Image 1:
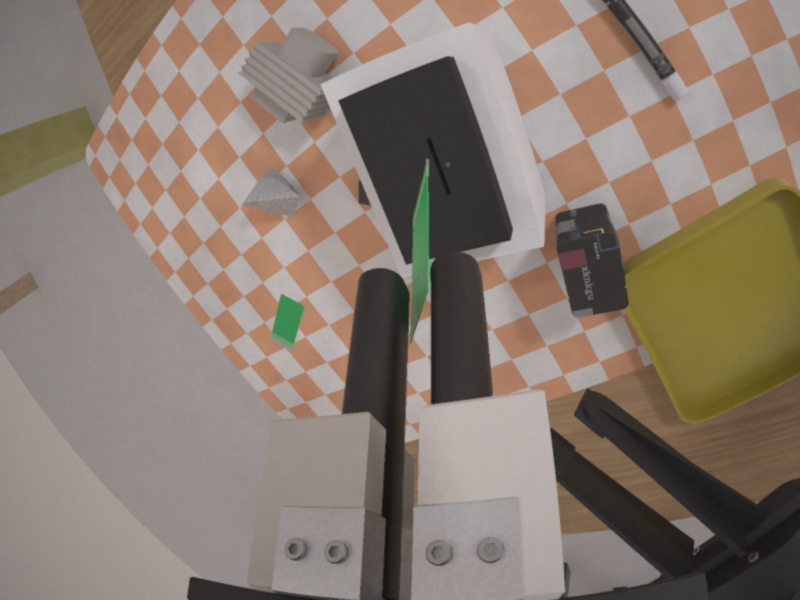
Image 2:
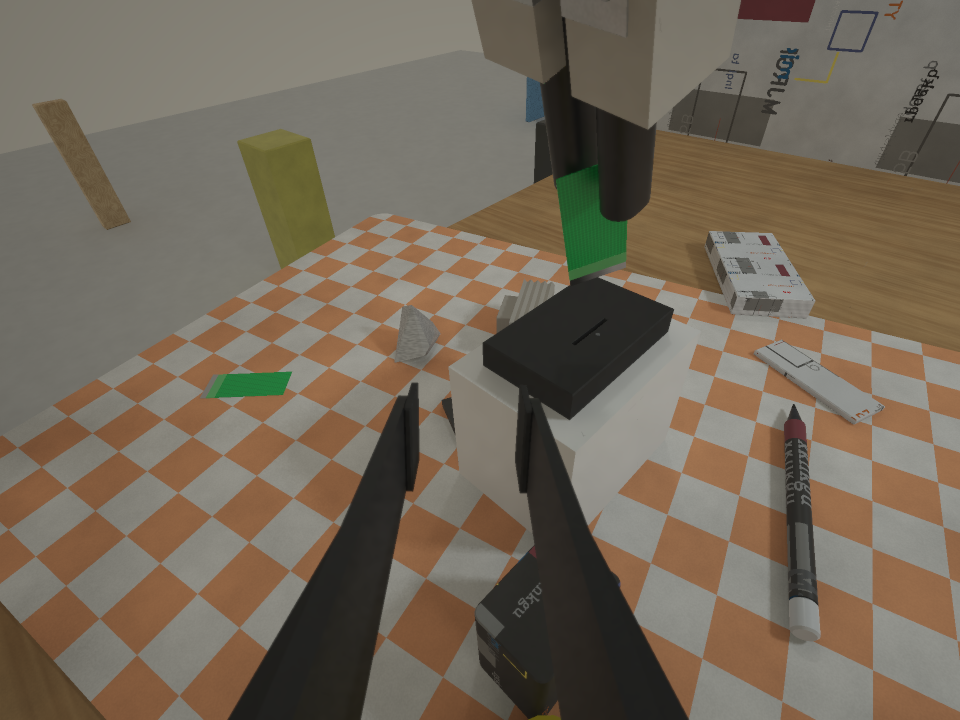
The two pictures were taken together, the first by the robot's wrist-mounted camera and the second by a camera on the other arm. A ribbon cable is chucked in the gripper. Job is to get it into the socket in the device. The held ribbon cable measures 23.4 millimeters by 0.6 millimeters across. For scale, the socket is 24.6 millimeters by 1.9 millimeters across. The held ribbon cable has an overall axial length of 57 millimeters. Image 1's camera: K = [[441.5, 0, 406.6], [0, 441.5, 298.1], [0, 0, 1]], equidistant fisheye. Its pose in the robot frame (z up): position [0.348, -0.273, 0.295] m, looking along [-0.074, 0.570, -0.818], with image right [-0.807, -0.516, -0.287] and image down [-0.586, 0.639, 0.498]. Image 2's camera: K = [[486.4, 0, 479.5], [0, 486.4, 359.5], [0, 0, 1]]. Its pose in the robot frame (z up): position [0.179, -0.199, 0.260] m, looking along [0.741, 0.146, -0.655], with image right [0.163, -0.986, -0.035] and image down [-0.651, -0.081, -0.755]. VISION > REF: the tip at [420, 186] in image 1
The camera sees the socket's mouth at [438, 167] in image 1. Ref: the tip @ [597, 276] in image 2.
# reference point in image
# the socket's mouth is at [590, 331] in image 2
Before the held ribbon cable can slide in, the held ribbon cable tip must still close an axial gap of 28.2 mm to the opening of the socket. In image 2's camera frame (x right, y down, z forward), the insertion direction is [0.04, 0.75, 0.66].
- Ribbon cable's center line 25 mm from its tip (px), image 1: [419, 235]
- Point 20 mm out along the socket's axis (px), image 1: [426, 180]
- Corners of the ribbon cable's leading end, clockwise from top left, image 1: [426, 159], [428, 159], [415, 211], [413, 211]
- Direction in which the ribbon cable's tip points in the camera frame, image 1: [0.03, -0.77, 0.64]
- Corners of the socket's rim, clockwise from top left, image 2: [571, 343], [604, 318], [607, 319], [575, 344]
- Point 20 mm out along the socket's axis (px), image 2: [595, 293]
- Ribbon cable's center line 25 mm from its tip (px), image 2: [595, 235]
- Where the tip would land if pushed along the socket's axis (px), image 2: [590, 331]
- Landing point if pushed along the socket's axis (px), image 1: [438, 167]
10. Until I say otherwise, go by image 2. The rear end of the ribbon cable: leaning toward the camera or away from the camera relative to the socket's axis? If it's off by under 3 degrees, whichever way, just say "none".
Toward
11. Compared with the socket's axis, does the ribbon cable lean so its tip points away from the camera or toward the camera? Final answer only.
Away
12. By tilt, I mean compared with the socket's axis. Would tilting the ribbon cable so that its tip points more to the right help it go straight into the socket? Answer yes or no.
no
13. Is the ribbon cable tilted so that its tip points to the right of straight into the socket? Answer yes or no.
yes
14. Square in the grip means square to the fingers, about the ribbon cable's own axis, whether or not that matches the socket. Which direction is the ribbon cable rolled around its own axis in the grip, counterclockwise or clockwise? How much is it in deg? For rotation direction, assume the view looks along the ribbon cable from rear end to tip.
Clockwise, 28 degrees
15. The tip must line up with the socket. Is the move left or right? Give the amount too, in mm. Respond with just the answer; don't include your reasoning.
0.0 mm
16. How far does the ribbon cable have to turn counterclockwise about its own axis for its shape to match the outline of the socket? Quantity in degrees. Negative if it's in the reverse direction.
35
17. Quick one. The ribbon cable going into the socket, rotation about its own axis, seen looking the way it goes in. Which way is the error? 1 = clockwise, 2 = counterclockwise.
1
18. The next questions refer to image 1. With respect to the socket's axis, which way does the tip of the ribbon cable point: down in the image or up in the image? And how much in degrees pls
Up, 19 degrees
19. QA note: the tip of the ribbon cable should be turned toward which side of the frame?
Right
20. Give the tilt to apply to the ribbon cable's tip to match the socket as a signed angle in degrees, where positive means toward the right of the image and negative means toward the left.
+14°
